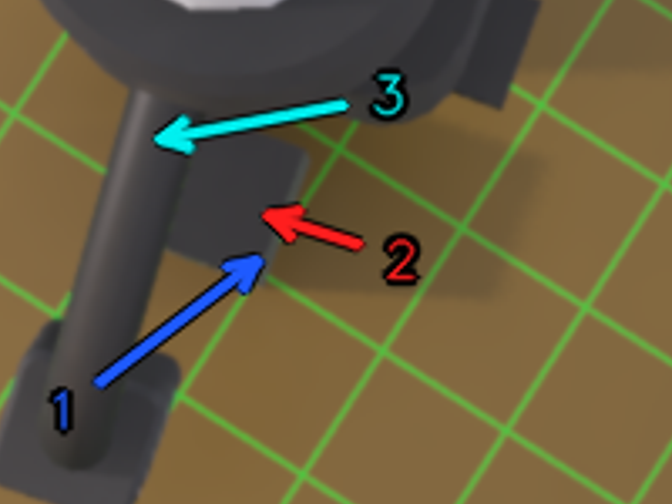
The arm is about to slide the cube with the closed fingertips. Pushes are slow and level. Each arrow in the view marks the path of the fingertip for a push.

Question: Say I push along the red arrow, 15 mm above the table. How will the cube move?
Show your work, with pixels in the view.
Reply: The push goes from (357, 244) to (269, 215).
In the view, it goes mostly left.
The center of mass is at (218, 196).
The push's line passes through the center of mass.
Pushing left, through the center of mass, slides it with almost no turn.
Answer: It slides along with almost no turn.
